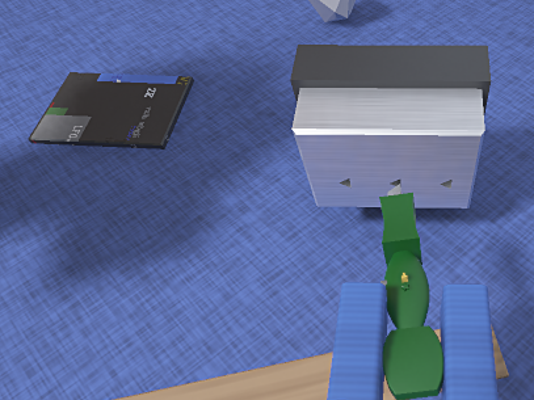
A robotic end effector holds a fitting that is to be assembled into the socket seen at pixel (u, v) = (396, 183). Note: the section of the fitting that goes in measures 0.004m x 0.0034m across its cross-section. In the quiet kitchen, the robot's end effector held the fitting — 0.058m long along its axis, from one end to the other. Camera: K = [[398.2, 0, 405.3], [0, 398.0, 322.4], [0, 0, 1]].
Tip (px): (396, 190)
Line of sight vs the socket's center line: 47 deg
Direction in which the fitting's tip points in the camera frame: [-0.07, -0.80, 0.60]
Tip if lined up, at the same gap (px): (394, 241)
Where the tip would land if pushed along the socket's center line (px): (399, 126)
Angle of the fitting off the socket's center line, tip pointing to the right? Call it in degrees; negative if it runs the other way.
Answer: -5
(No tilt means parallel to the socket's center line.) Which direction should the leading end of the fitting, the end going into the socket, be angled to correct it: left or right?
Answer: right
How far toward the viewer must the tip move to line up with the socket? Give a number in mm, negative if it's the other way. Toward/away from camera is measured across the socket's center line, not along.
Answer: -22.2
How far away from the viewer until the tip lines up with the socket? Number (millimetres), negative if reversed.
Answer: +22.2
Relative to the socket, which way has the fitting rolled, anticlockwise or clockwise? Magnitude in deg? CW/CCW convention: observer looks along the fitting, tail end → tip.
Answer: Can't tell exactly from this view: probably between 13 deg clockwise and 22 deg anticlockwise. A closer look or another angle would help.
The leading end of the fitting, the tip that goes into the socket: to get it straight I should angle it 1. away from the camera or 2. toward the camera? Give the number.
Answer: 2
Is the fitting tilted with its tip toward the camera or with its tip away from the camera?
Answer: It's tilted 13° with its tip away from the camera.
